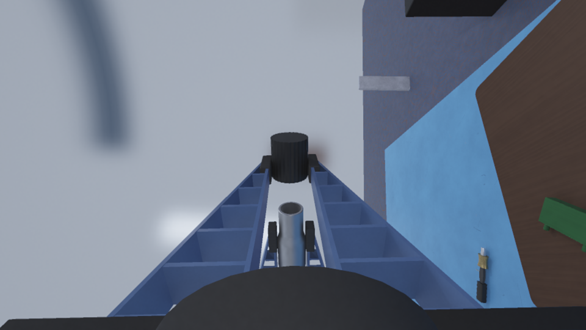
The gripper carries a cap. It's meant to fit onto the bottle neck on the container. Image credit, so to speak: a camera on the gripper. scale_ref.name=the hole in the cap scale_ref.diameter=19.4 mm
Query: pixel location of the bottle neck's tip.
[290, 208]

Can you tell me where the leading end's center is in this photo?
[289, 175]

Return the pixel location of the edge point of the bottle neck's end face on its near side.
[290, 215]

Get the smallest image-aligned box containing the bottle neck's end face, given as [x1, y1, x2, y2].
[278, 201, 303, 215]

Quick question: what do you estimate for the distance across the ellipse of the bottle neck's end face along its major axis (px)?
25 px

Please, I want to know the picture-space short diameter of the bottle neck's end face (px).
14 px

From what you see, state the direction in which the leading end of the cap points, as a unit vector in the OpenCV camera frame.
[0.01, 0.93, 0.38]

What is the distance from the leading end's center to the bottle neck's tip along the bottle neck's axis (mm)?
28.8 mm

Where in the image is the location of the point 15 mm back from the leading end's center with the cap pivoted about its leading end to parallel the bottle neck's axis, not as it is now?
[289, 153]

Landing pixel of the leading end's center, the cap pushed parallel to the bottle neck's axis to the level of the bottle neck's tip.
[290, 213]

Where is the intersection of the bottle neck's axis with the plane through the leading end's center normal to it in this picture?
[289, 171]

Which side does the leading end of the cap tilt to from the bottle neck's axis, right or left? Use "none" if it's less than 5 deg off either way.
none

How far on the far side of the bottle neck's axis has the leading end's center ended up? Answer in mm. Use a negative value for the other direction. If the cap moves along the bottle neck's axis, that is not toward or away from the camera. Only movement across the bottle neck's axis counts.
-6.3

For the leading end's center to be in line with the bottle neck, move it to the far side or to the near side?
Far side
